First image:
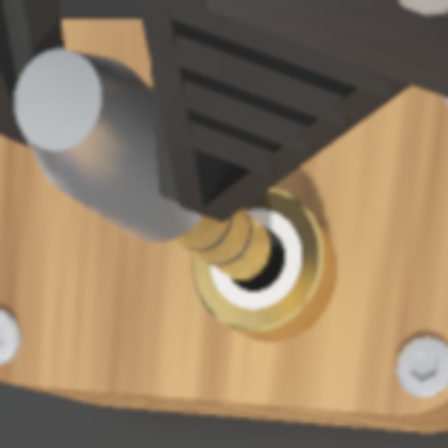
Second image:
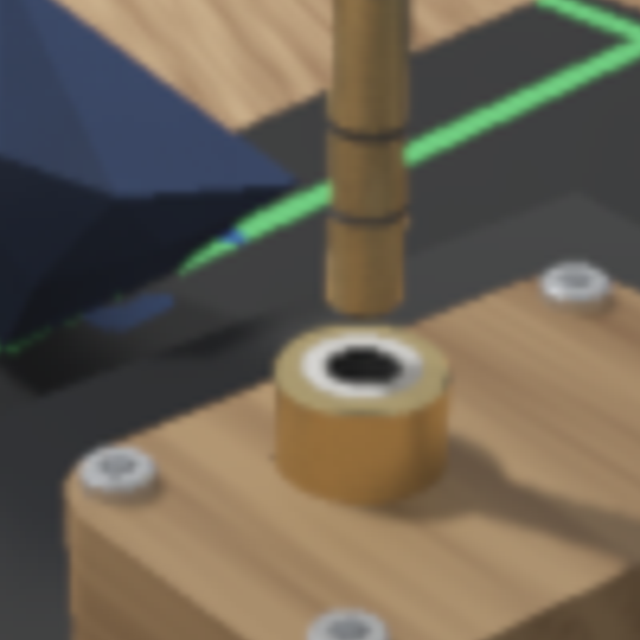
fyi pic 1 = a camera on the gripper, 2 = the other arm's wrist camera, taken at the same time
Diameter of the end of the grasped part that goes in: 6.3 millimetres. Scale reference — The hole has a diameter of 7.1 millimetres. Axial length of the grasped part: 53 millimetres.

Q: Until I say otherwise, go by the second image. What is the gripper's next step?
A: It's lined up and straight, so slide it straight in.
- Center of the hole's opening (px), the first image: [255, 259]
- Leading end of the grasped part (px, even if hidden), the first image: [242, 249]
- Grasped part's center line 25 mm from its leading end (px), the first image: [175, 195]
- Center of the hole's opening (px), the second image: [363, 366]
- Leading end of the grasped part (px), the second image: [364, 306]
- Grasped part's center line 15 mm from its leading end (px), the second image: [369, 143]
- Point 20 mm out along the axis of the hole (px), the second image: [368, 153]
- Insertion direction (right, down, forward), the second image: [-0.03, 0.79, 0.61]
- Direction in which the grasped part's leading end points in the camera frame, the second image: [-0.03, 0.79, 0.61]
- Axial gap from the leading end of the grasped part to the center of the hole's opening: 6 mm
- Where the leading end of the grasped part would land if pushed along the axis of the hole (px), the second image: [362, 366]
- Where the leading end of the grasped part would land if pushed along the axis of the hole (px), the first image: [255, 260]
